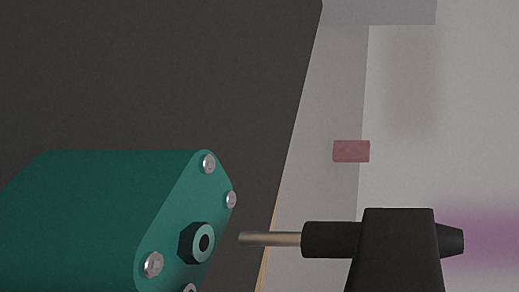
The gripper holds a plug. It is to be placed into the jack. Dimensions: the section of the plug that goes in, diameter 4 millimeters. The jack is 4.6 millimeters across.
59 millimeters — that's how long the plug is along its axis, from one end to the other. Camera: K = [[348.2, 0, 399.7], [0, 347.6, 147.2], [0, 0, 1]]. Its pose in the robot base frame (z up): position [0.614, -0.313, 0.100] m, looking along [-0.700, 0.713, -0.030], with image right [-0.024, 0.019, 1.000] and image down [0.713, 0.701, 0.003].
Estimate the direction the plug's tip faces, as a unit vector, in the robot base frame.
[-0.01, 0.01, -1.00]

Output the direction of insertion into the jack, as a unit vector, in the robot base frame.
[0.00, 0.00, -1.00]

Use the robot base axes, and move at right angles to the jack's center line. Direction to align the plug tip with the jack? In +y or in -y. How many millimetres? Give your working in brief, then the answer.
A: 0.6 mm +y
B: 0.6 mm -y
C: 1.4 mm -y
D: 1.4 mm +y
Move down in the image ≈ 1.3 mm, along [0.87, 0.49, 0.00]
Move away from the camera ≈ -2.3 mm, along [-0.49, 0.87, 0.00]
y: 1.3 × 0.49 + -2.3 × 0.87 = -1.4 mm
Answer: C

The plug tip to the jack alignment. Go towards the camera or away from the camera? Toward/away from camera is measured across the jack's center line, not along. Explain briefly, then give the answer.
Tip at (239, 238), jack at (204, 242)
Gap along the axis ≈ 8.2 mm
Pushed straight in, it lands at (209, 238)
Its miss has a component of 5.0 px away from the camera
Scale that way ≈ 2.12 px/mm
Offset = 5.0 / 2.12 = 2.4 mm
Answer: towards

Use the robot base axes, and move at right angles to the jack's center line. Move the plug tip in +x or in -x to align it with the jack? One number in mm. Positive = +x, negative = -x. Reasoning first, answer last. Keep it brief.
Move down in the image ≈ 1.3 mm, along [0.87, 0.49, 0.00]
Move away from the camera ≈ -2.3 mm, along [-0.49, 0.87, 0.00]
x: 1.3 × 0.87 + -2.3 × -0.49 = 2.3 mm
Answer: 2.3

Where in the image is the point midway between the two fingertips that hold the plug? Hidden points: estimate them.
(399, 229)

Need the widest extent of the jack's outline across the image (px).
18 px

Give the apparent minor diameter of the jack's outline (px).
10 px

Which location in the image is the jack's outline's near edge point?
(198, 242)

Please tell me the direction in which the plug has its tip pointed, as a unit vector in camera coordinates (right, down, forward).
[-1.00, 0.00, 0.04]

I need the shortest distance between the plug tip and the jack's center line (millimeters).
2.7 mm
